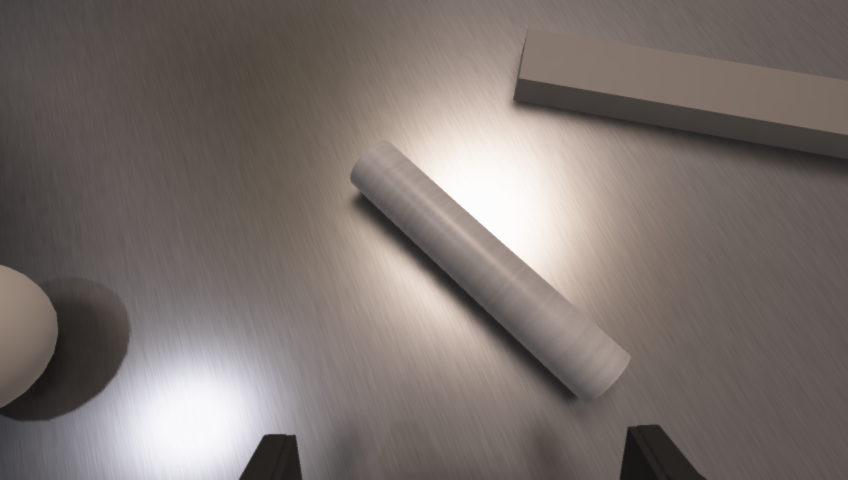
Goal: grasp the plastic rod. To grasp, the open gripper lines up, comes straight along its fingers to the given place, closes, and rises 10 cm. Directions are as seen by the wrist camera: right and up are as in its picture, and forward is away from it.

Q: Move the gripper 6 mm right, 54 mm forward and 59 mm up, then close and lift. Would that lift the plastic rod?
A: No
